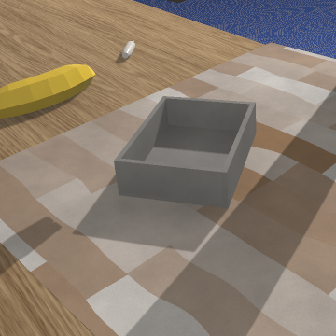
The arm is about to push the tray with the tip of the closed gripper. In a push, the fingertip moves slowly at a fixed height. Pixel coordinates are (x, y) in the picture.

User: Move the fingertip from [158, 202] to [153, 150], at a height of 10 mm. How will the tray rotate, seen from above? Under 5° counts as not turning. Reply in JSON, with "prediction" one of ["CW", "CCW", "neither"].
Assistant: {"prediction": "CW"}
